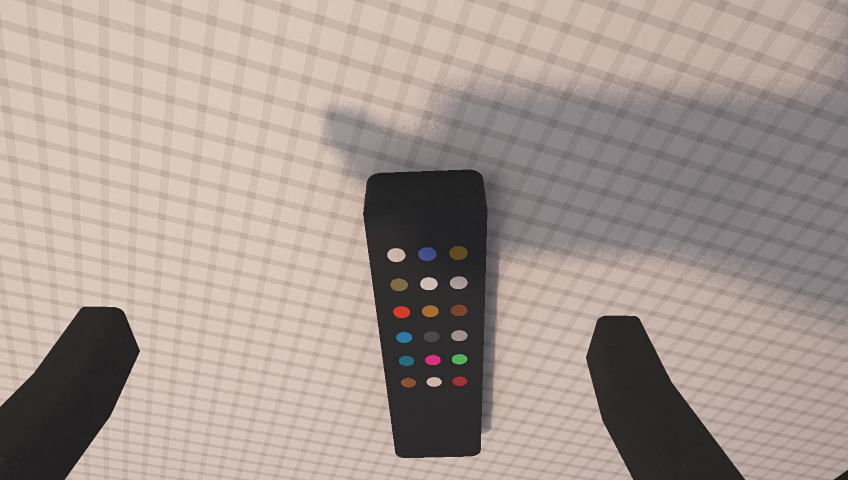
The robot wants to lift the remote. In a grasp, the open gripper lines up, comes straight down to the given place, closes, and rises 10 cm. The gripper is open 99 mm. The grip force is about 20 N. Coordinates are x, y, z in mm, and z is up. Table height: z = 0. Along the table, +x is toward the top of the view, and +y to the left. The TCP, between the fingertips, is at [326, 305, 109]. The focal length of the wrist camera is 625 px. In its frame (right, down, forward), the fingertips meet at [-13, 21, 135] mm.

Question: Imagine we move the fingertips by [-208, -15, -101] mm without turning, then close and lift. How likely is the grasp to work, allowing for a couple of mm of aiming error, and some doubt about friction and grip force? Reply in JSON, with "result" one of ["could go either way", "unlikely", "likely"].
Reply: {"result": "unlikely"}
